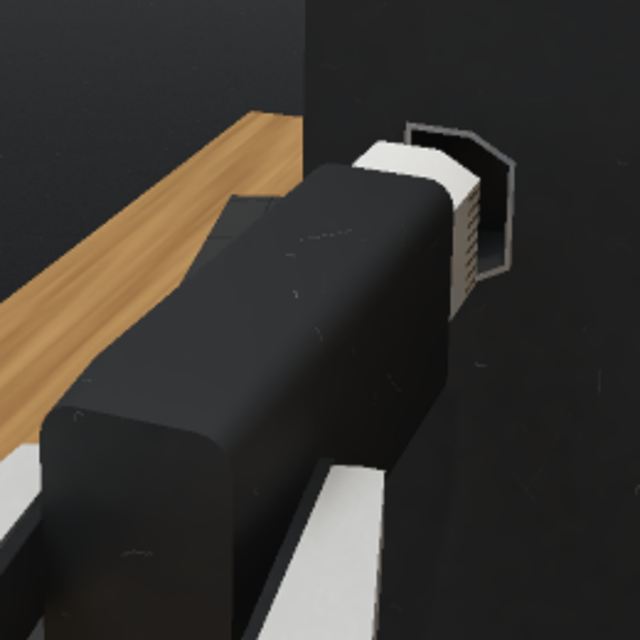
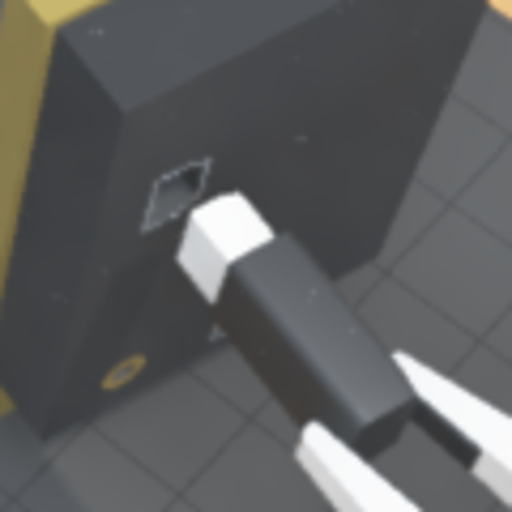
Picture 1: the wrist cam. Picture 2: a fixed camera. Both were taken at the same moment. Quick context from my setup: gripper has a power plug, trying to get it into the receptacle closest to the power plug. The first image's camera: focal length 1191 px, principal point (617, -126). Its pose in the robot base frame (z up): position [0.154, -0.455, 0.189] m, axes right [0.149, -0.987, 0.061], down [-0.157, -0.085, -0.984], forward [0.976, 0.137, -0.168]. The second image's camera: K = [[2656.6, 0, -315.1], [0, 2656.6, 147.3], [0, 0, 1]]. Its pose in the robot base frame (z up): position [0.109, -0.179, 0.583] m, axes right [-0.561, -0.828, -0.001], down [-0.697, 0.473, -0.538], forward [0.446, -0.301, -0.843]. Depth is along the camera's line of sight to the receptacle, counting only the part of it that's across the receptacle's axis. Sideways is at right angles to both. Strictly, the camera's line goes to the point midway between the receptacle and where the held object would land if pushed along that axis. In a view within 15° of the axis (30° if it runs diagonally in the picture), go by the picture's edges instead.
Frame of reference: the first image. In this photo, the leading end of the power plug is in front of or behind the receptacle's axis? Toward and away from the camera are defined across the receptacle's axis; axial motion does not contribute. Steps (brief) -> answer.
The first image: tip at (427, 222), receptacle at (457, 207)
The second image: tip at (208, 223), receptacle at (176, 192)
Let g be the gap along the axis, d the offset away from the first image's camera, and s the offset to the right in the first image
s ≈ -1.6 mm
In the first image it looks 3.3 mm out along the axis: 0.52 g + 0.85 d + 0.01 s = 3.3
In the second image it looks 8.6 mm out along the axis: 0.94 g + 0.17 d + 0.31 s = 8.6
Solving: g = 10.1 mm, d = -2.3 mm
Answer: in front
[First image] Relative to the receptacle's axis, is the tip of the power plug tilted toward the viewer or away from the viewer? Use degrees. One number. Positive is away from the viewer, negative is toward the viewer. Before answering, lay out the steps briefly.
Tip at (427, 222)
50 mm back along its center line: (173, 521)
If it were straight, that would be at (173, 521)
The difference has a component of 0.0 px toward the viewer
At about 11.04 px/mm, that's 0.0 / 11.04 = 0.0 mm
Its tail end leans asin(0.0 / 50) = 0° that way
Answer: 0
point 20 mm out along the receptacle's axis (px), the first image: (392, 287)
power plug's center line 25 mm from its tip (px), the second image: (284, 317)
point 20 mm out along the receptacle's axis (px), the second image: (235, 266)
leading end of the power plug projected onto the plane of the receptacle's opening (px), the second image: (178, 185)
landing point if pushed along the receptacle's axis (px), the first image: (458, 186)
